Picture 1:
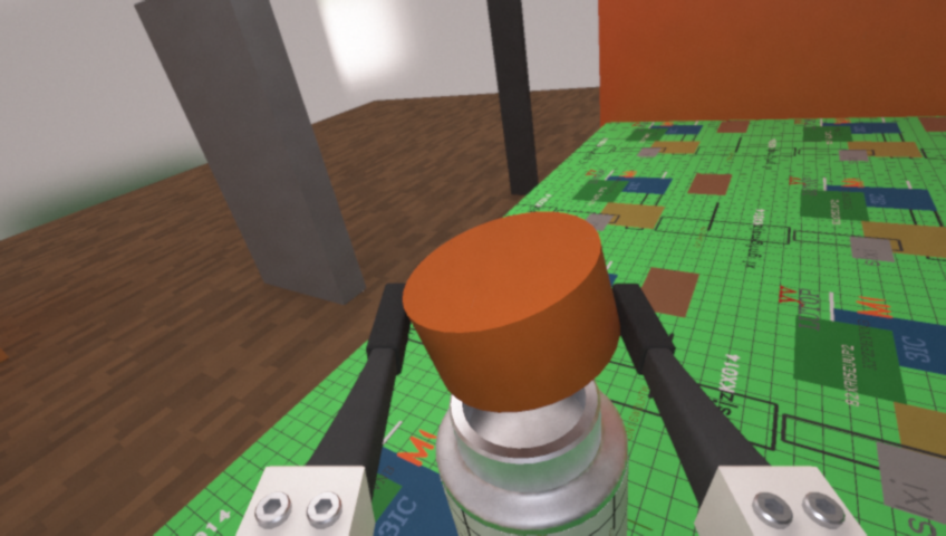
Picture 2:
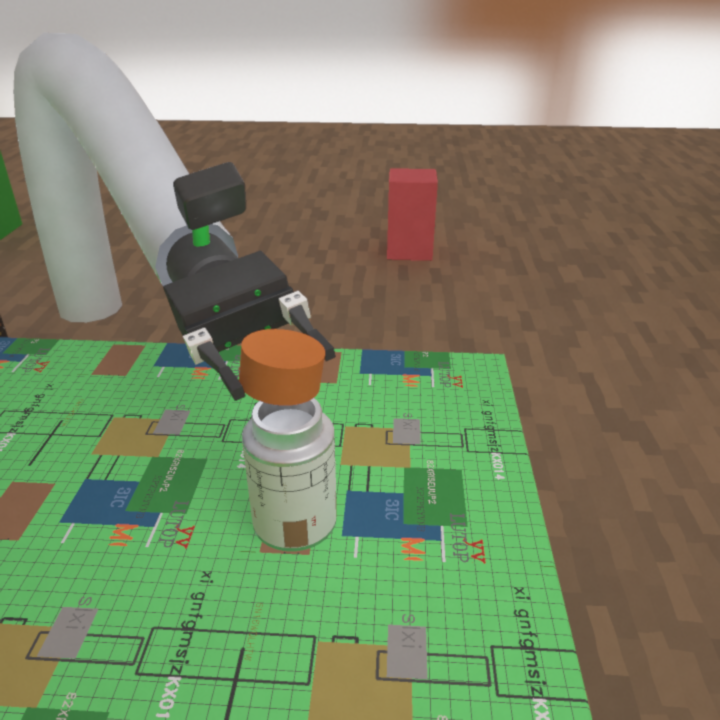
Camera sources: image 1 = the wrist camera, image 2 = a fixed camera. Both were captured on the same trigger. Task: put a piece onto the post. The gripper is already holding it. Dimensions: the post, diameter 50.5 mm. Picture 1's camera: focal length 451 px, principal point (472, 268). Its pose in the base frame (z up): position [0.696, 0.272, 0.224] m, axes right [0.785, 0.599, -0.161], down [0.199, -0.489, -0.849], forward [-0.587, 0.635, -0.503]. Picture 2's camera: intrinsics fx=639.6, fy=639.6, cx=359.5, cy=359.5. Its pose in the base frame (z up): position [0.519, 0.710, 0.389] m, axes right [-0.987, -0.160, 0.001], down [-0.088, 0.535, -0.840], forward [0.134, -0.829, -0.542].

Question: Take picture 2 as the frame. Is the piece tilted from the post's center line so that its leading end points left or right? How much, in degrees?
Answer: Left, 10°

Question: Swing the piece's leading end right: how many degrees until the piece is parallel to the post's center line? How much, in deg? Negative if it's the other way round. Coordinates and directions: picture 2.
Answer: +10

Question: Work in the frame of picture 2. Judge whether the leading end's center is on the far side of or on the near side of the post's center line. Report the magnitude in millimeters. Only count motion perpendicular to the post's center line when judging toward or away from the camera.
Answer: Near side, 0.5 mm

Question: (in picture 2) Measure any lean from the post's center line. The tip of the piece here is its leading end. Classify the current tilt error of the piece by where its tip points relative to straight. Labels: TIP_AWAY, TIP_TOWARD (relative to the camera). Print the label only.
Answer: TIP_TOWARD

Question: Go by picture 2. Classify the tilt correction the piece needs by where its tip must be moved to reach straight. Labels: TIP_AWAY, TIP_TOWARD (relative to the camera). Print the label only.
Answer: TIP_AWAY

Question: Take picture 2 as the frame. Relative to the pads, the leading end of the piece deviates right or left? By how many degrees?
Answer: Left, 19°
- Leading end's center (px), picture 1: (525, 338)
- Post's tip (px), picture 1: (522, 395)
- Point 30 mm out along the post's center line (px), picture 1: (512, 324)
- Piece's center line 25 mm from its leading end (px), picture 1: (500, 272)
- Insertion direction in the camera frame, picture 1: [0.16, 0.85, 0.50]
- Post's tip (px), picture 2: (286, 411)
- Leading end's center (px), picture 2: (279, 383)
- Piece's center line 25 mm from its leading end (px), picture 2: (283, 352)
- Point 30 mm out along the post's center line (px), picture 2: (284, 376)
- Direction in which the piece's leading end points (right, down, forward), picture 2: [-0.16, 0.87, 0.46]
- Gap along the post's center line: 24.6 mm
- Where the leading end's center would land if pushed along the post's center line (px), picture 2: (281, 411)
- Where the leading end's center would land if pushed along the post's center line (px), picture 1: (532, 395)

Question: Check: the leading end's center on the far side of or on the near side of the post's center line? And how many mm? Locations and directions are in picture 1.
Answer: Near side, 0.7 mm
